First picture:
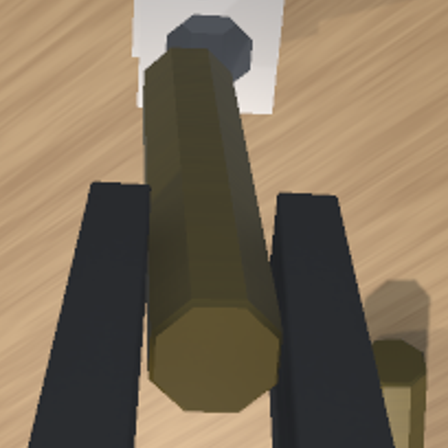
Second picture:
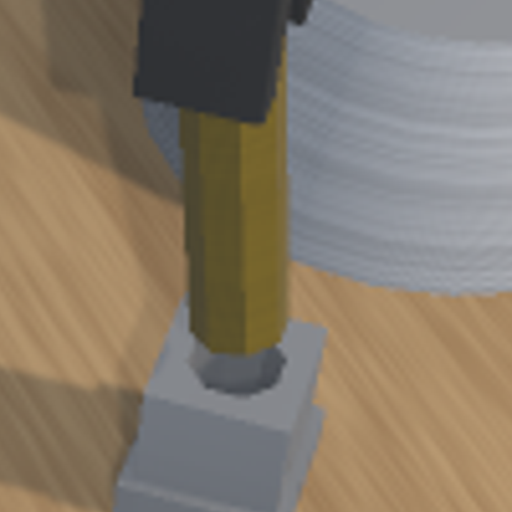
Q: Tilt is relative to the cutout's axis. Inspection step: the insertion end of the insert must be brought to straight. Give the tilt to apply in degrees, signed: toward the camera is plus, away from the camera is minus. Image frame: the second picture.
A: -4°

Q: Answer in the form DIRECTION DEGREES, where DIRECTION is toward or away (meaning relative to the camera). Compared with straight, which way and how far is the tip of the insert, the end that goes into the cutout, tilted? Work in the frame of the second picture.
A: toward 4

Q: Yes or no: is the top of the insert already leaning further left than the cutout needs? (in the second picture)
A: yes

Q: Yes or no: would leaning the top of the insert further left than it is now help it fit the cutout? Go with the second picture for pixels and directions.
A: no

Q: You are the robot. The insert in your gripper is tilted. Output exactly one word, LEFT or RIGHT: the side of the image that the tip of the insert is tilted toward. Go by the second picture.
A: RIGHT

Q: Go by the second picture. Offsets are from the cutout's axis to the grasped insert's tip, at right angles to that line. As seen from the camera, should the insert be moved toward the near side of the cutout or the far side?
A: far

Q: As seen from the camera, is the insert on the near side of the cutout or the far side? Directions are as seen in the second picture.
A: near

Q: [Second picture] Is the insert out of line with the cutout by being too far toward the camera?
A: Yes
